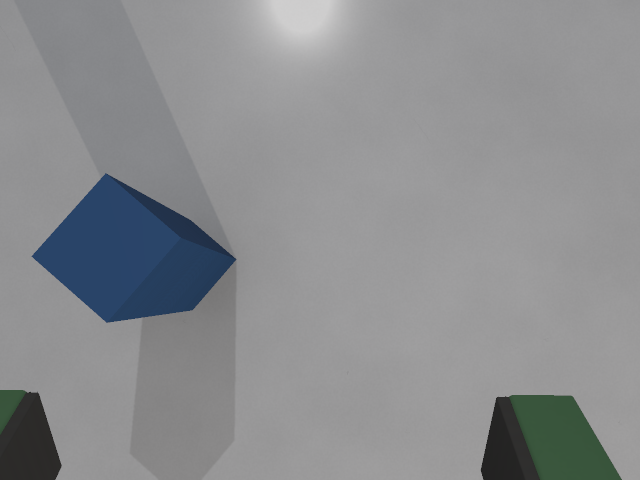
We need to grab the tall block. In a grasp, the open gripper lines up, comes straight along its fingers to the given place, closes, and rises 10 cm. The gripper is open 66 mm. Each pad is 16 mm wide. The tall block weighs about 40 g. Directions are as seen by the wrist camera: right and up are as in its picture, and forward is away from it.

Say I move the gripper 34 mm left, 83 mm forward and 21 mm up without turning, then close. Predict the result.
It's held firmly, and lifts cleanly.

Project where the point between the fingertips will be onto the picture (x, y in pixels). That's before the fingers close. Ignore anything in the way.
(177, 268)

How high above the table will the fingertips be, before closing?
38 mm

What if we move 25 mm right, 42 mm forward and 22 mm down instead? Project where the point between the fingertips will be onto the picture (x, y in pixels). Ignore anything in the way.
(399, 468)

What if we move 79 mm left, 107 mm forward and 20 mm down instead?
(61, 387)

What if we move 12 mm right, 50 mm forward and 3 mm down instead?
(339, 374)

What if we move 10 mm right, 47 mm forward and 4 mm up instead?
(329, 346)
